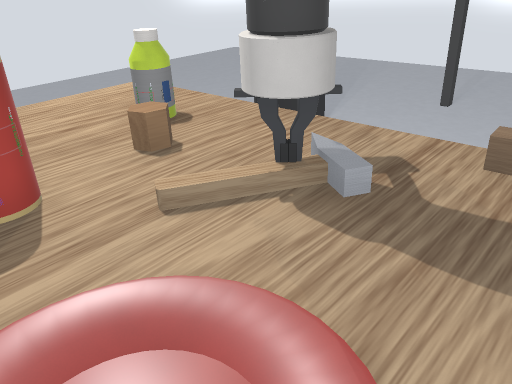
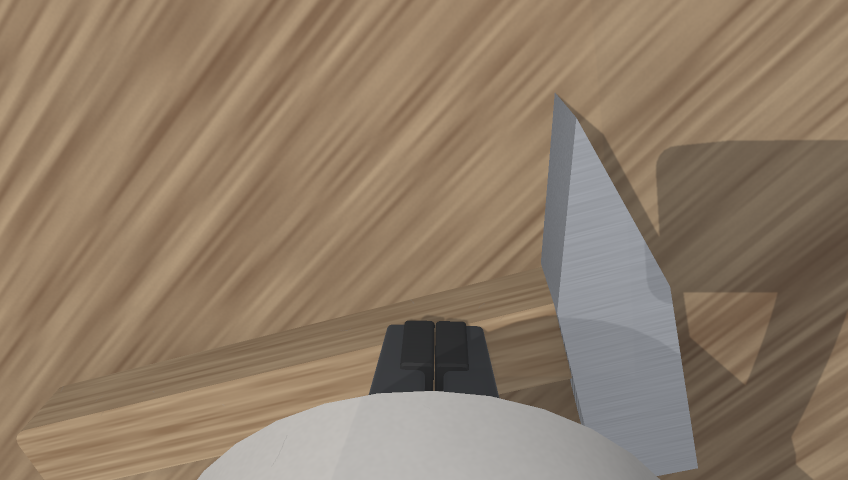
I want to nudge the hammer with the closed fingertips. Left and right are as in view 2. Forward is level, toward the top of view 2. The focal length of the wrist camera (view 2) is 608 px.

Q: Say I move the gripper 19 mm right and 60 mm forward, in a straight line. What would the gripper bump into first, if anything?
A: The hammer

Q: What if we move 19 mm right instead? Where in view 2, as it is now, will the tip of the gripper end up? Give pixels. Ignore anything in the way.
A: (513, 344)

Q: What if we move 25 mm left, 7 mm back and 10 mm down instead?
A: (339, 341)
